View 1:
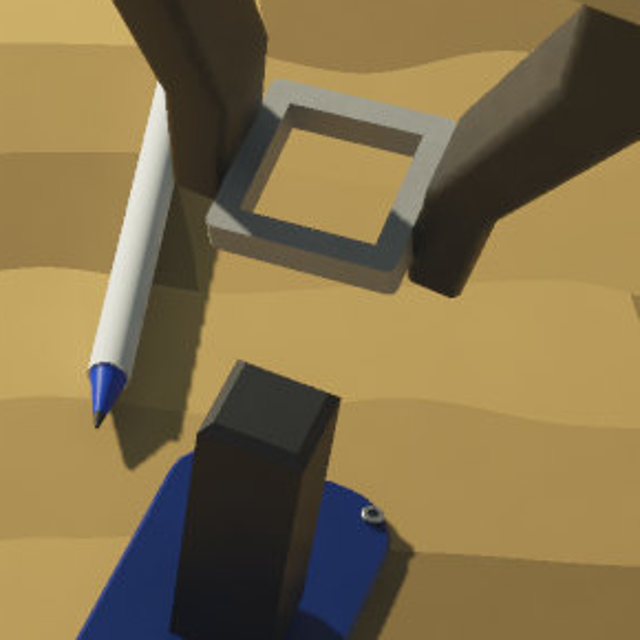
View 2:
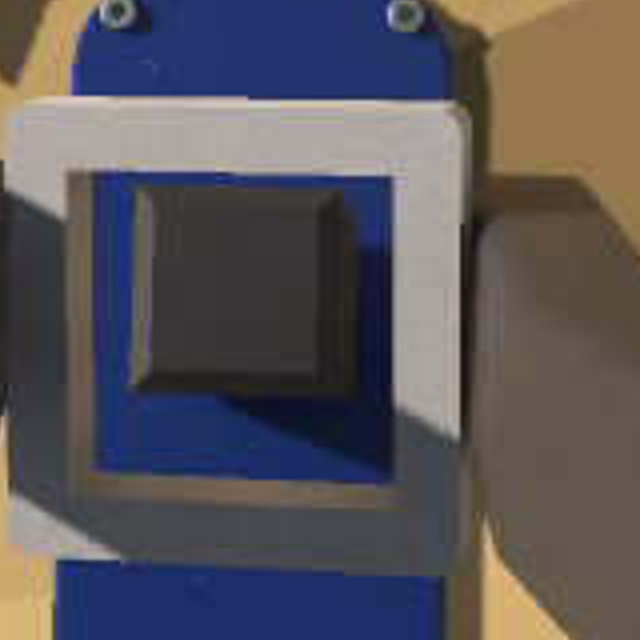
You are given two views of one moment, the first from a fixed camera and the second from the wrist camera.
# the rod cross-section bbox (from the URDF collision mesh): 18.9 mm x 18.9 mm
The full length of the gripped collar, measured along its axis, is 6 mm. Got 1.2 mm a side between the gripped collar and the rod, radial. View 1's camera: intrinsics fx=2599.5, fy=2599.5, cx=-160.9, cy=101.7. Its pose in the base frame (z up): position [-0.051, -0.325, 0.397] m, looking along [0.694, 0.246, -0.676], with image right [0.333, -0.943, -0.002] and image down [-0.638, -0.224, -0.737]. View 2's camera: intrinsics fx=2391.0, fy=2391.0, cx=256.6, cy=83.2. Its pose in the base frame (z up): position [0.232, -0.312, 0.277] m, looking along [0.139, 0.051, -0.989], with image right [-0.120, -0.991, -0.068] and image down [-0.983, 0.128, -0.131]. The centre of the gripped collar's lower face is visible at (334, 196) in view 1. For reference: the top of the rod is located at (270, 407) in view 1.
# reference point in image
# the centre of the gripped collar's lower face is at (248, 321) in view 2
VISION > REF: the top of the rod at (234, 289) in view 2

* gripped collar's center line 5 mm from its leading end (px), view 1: (332, 177)
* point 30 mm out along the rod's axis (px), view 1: (291, 284)
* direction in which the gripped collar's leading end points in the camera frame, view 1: [0.21, 0.62, 0.75]
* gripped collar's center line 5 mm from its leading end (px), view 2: (232, 335)
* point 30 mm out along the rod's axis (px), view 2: (204, 271)
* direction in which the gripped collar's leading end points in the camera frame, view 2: [0.19, -0.08, 0.98]
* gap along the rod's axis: 56.4 mm
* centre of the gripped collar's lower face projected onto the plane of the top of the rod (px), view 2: (293, 342)
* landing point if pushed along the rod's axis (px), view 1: (291, 437)
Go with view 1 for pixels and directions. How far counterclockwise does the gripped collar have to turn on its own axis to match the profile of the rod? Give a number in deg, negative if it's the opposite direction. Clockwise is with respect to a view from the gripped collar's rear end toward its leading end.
0
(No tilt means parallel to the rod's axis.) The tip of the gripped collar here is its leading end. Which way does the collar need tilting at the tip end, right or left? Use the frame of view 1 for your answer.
Left
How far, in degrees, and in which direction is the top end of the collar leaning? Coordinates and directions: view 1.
10° to the left
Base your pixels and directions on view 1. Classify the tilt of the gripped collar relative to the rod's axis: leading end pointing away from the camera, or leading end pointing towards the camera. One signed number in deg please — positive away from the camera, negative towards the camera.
+11
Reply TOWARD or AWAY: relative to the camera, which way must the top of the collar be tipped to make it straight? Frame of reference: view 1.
AWAY
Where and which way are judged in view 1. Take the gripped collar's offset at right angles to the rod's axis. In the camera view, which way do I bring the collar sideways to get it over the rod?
To the left
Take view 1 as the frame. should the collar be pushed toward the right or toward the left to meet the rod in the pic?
toward the left
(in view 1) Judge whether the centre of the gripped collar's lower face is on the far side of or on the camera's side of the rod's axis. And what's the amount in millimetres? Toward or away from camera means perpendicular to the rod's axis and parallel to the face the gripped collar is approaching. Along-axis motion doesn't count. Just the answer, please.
5.7 mm to the camera's side
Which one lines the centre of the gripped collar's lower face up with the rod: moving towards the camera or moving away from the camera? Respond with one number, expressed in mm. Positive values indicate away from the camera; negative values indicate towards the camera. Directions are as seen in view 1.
+5.7
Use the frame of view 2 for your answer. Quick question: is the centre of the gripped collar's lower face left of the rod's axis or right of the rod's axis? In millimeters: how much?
5.3 mm right
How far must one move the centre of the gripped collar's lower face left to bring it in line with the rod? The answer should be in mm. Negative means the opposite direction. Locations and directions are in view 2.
+5.3
